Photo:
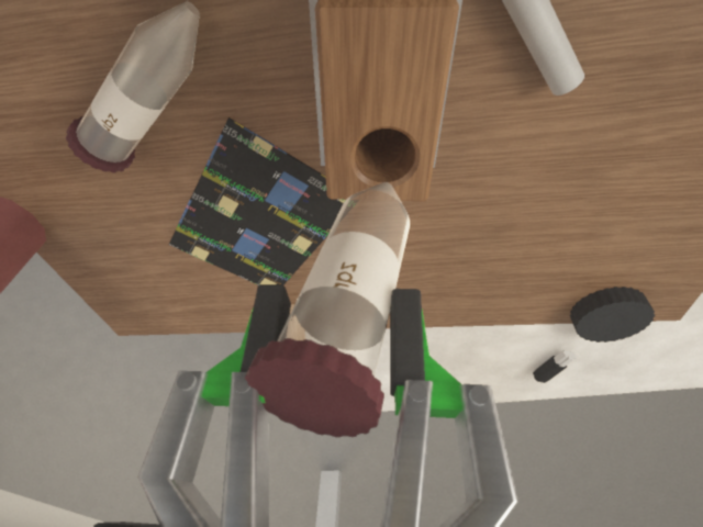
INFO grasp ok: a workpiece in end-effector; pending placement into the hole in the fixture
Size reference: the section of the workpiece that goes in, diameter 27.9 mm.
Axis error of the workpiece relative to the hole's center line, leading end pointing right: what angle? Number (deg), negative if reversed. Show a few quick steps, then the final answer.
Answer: Leading end at [385, 189]
50 mm back along its center line: [360, 261]
If it were straight, that would be at [386, 271]
The difference has a component of 25.7 px left
At about 2.86 px/mm, that's 25.7 / 2.86 = 9.0 mm
Its back end leans asin(9.0 / 50) = 10° that way, so its leading end points right
So: 10
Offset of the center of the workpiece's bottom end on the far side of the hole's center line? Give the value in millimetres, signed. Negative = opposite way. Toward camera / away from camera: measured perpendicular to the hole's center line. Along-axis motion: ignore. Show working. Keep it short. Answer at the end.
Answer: Leading end at [385, 189], hole at [384, 159]
Gap along the axis ≈ 19.4 mm
Pushed straight in, it lands at [385, 165]
Its miss has a component of 6.4 px away from the camera
Scale that way ≈ 1.88 px/mm
Offset = 6.4 / 1.88 = 3.4 mm
So: 3.4
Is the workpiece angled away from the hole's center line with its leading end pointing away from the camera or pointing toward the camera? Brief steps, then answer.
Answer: If it were straight, the workpiece would be seen about 35° from end-on
It's seen about 31° from end-on
Its back end leans 35 - 31 = 4° toward the camera, so its leading end points away from the camera
So: Away
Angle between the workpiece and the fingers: 19°
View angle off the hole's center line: 31°
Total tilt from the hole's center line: 11°
